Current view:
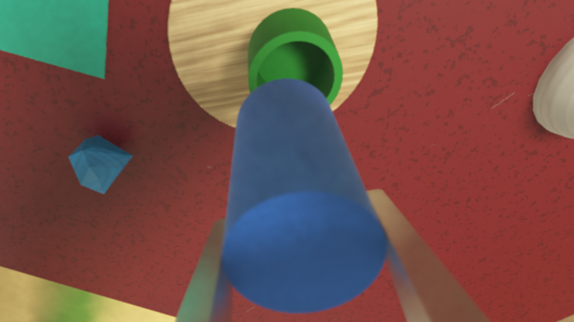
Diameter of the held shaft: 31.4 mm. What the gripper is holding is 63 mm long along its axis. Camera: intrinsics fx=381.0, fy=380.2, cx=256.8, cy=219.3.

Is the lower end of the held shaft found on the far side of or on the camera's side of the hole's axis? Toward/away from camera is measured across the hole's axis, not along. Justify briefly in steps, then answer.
Leading end at x=284, y=127, hole at x=295, y=81
Gap along the axis ≈ 41.0 mm
Pushed straight in, it lands at x=277, y=71
Its miss has a component of 13.0 px towards the camera
Scale that way ≈ 2.37 px/mm
Offset = 13.0 / 2.37 = 5.5 mm
Final answer: camera's side
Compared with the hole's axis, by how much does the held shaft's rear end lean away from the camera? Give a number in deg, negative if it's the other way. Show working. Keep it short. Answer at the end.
If it were straight, the held shaft would be seen about 33° from end-on
It's seen about 24° from end-on
Its rear end leans 33 - 24 = 9° towards the camera, so its leading end points away from the camera
Final answer: -9
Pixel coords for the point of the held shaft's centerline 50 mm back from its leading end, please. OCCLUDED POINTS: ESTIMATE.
x=297, y=220
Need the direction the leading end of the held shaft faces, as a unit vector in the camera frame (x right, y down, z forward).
[0.00, -0.60, 0.80]
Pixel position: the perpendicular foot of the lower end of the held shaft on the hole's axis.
x=307, y=137
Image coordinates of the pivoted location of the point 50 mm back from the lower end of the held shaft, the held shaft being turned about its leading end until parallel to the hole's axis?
x=300, y=245
